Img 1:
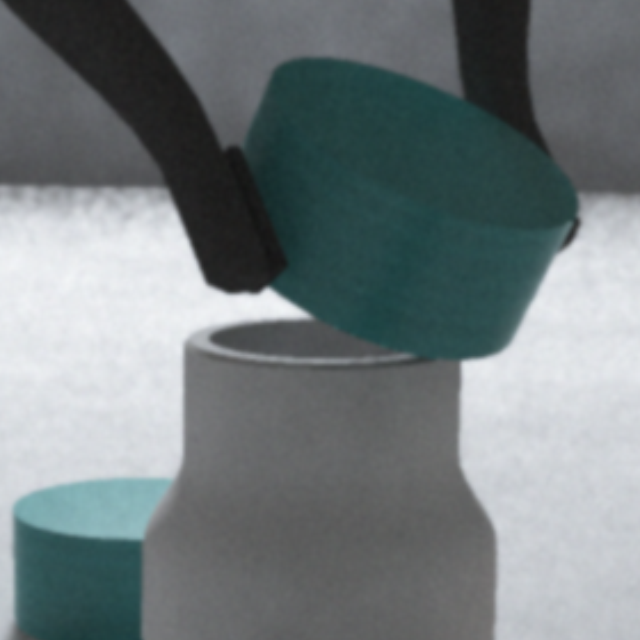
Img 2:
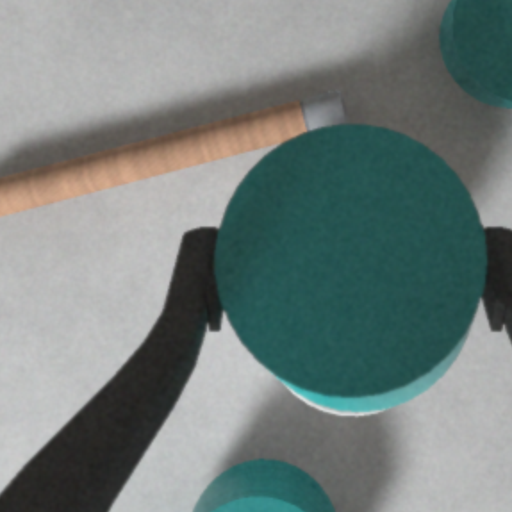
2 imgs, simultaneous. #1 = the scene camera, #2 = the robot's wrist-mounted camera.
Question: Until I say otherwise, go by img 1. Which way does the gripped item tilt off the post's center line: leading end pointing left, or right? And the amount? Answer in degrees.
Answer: 22 degrees left
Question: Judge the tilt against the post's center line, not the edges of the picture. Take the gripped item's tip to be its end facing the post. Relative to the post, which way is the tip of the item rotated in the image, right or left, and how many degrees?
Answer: Left, 22 degrees
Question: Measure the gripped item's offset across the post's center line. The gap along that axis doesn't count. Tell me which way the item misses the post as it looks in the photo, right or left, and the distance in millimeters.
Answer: Right, 5.4 millimeters
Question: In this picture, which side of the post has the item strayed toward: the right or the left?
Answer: It has strayed toward the right.
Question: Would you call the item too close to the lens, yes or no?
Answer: Yes
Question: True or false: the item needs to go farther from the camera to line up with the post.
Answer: True
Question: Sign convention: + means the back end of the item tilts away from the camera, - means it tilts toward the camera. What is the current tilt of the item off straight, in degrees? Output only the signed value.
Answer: -16
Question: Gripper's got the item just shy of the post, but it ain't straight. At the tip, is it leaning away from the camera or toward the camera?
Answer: Away
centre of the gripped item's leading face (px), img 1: (365, 270)
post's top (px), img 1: (322, 338)
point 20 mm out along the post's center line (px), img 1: (324, 186)
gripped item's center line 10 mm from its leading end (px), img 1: (396, 203)
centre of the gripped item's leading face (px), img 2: (356, 277)
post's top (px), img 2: (352, 314)
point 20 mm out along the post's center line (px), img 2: (359, 346)
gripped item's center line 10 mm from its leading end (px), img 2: (351, 261)
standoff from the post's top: 10.1 mm
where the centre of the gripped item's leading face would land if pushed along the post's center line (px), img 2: (353, 267)
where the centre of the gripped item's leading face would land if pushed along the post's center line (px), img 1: (364, 347)
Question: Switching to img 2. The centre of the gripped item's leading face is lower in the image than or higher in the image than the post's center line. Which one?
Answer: higher
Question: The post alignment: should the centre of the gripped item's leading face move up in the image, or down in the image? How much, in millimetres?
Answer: 8.7 mm down
